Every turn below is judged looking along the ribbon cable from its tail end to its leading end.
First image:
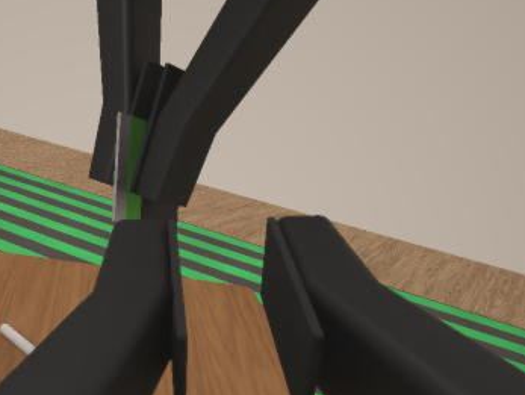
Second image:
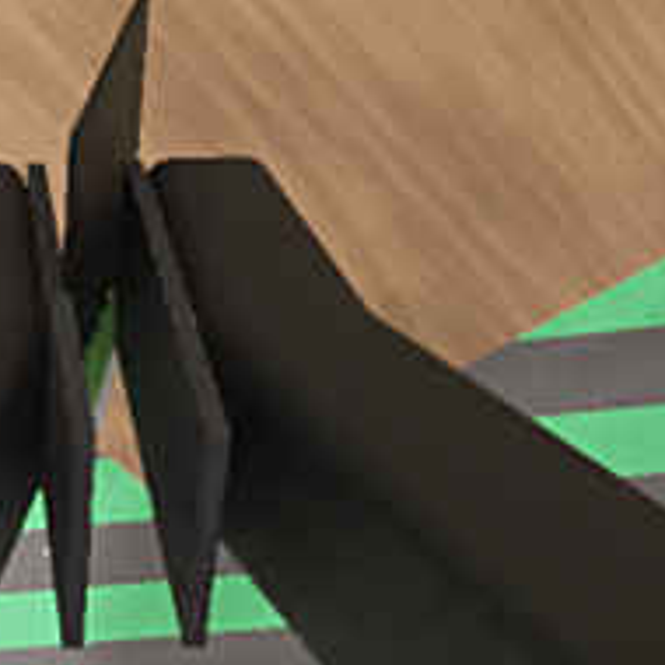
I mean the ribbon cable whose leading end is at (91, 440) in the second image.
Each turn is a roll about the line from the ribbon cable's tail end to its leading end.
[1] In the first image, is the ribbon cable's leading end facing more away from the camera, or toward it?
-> Toward
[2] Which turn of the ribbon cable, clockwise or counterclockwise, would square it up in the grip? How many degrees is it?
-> Counterclockwise, 16°
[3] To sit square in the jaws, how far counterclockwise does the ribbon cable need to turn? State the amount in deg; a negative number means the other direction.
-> +16
